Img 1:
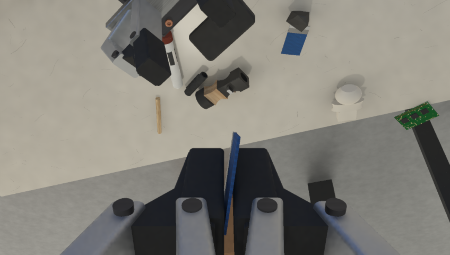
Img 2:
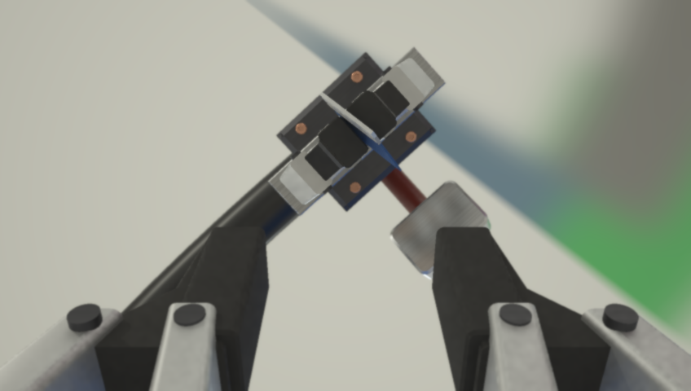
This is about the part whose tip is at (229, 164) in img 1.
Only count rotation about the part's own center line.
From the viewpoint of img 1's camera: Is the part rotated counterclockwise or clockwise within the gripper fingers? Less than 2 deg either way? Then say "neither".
Clockwise
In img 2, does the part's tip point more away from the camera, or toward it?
Toward
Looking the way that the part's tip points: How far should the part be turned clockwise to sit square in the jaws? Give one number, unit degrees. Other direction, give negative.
-8
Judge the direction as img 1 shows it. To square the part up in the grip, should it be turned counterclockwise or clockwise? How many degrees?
Counterclockwise, 8 deg
